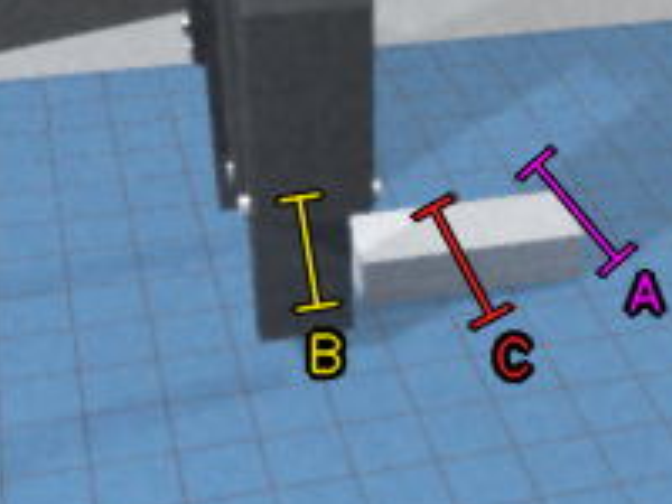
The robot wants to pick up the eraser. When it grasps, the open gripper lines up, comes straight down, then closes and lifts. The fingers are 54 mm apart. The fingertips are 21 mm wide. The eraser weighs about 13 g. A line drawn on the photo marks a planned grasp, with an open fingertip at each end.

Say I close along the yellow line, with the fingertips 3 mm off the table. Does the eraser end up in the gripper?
No.
